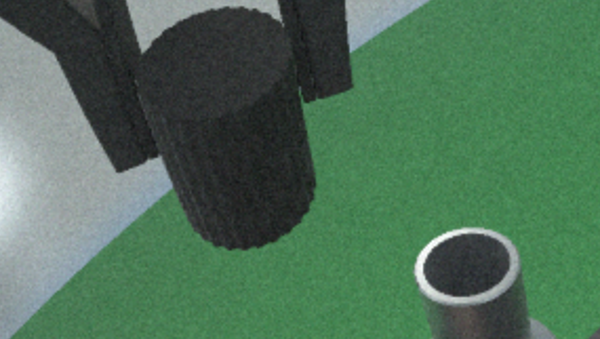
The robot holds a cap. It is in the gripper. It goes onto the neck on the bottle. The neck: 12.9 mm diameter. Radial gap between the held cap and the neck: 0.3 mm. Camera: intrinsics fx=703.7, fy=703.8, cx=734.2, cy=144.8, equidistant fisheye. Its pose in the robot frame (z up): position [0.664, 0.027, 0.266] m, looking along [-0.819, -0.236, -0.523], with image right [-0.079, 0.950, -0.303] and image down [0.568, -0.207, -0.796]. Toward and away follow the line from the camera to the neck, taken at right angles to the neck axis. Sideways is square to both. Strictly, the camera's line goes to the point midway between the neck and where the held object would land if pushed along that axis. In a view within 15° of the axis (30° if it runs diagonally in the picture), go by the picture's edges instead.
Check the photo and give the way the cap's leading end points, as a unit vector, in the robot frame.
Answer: [-0.14, -0.58, -0.81]

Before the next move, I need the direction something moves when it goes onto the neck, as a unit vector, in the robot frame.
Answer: [0.00, -0.40, -0.92]

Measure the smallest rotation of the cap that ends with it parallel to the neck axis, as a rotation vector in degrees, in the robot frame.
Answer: [12, -8, 3]

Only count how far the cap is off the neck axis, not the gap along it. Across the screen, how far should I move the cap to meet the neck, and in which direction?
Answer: 23.6 mm to the right

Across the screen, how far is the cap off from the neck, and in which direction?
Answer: 23.6 mm to the left

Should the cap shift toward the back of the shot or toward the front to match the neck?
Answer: Toward the front

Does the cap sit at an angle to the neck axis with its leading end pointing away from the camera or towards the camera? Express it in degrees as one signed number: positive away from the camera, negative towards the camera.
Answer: 14

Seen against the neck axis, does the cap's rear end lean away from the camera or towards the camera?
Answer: towards
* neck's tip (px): (466,263)
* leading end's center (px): (249,190)
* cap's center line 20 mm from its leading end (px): (215,72)
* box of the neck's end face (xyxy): [413, 226, 519, 304]
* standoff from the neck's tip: 4.9 mm
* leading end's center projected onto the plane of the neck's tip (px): (260,219)
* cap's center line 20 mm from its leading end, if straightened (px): (204,52)
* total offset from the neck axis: 31.3 mm
